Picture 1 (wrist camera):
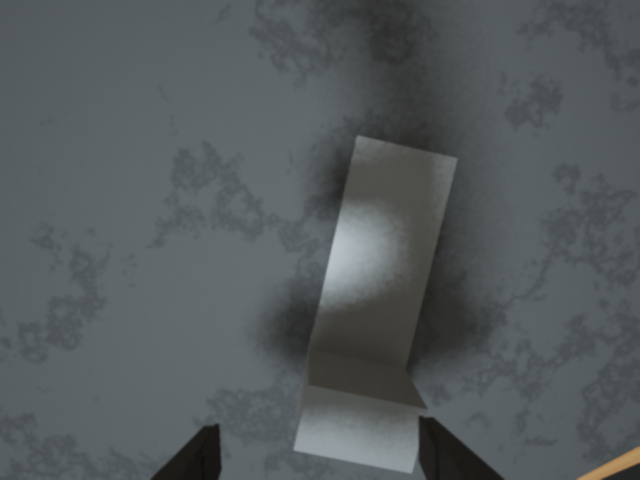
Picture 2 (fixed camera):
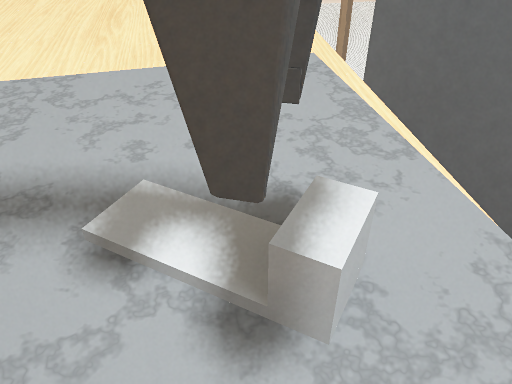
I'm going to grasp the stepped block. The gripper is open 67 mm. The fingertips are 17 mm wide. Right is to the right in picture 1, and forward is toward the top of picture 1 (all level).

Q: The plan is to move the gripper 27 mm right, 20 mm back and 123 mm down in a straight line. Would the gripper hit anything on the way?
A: Yes.
